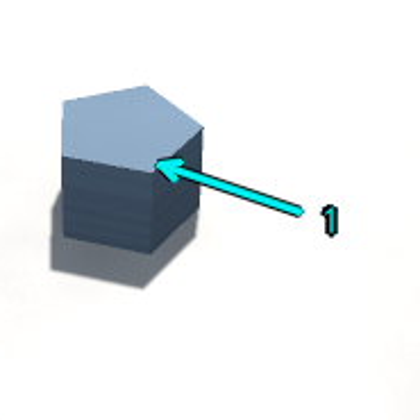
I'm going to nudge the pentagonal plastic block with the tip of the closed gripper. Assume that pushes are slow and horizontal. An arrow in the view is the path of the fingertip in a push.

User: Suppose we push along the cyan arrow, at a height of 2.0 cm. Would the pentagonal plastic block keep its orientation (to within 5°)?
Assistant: Yes
